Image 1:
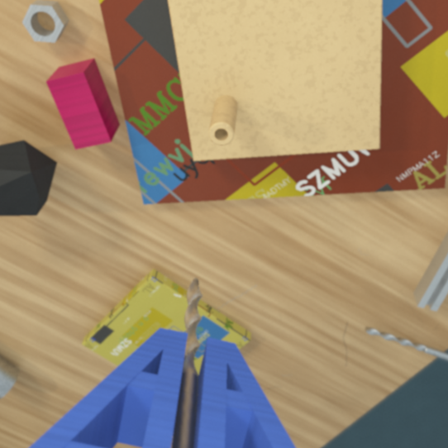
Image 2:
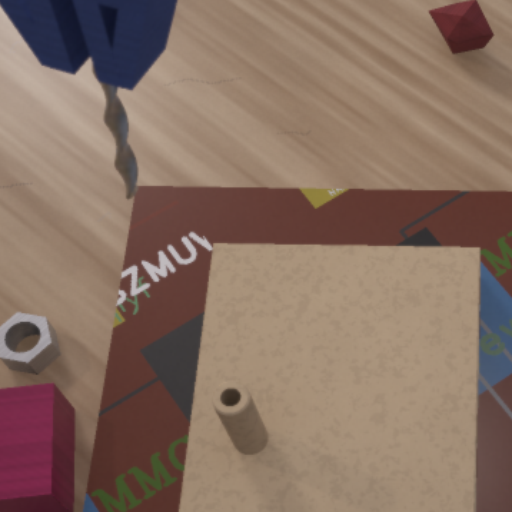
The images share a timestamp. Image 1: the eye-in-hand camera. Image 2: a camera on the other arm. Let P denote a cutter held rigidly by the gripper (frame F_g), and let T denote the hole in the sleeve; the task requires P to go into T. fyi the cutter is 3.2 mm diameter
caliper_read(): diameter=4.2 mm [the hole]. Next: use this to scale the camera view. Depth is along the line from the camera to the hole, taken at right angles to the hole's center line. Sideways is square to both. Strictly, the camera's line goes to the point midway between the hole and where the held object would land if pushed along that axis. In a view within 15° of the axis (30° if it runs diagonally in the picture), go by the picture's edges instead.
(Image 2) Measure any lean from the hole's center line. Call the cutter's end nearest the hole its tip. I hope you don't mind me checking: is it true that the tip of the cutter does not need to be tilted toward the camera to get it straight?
Yes
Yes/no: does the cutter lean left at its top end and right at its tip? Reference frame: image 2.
no
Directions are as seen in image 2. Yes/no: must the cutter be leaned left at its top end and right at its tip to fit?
yes
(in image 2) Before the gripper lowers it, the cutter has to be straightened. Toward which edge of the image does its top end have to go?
Left
